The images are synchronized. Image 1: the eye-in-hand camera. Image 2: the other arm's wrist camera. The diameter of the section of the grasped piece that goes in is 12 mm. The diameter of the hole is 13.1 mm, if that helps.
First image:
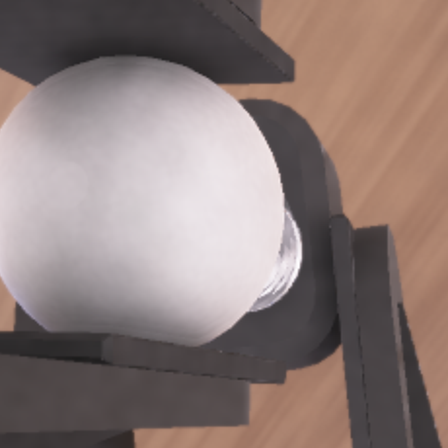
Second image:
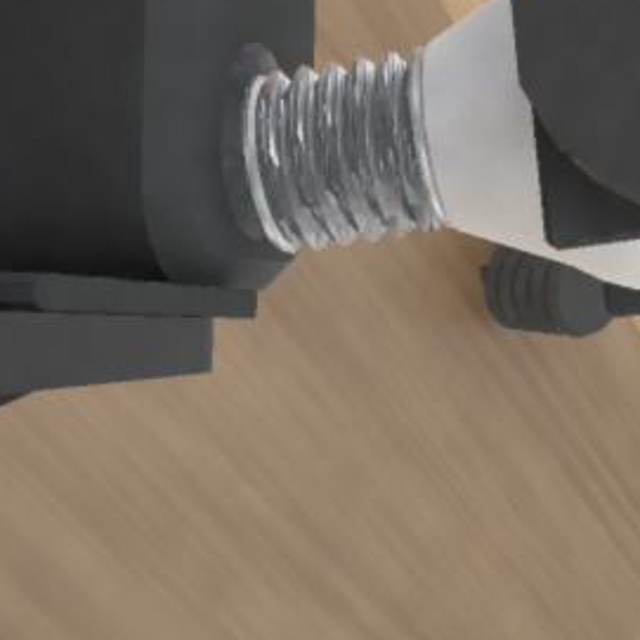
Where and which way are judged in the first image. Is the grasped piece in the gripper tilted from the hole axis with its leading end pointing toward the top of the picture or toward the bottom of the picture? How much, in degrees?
1° down

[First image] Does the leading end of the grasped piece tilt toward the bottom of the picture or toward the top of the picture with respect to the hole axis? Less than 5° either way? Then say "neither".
neither

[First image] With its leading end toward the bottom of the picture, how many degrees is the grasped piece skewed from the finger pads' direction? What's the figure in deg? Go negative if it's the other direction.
0

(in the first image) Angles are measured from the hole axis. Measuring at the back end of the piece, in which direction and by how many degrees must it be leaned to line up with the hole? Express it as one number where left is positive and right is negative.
-9°

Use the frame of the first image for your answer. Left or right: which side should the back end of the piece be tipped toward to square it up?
Right

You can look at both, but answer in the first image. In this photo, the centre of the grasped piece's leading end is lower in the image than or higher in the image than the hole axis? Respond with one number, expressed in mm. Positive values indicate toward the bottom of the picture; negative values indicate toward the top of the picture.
2.4

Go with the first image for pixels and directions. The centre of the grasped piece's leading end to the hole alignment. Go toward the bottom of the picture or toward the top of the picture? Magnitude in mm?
2.4 mm up
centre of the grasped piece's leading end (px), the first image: (247, 253)
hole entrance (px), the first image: (228, 231)
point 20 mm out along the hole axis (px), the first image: (183, 200)
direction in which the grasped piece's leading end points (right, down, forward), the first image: [0.25, -0.04, 0.97]
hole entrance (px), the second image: (257, 141)
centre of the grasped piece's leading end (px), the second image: (269, 165)
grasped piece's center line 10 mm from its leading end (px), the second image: (416, 141)
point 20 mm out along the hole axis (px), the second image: (550, 140)
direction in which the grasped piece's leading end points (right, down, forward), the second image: [-0.96, 0.12, 0.27]
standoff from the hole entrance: 1.9 mm
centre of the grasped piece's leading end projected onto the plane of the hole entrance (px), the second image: (242, 165)
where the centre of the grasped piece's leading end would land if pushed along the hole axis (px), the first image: (250, 255)
